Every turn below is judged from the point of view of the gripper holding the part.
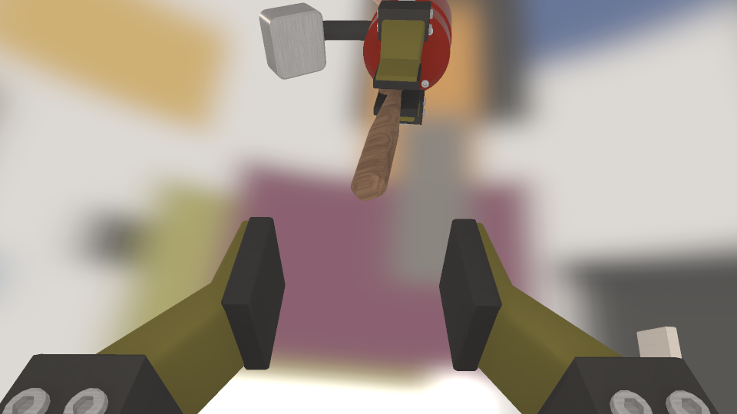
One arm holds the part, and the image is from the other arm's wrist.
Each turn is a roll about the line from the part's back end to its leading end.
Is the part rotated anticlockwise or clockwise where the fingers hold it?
Clockwise
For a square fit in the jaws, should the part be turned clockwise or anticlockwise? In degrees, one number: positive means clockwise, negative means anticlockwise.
-26
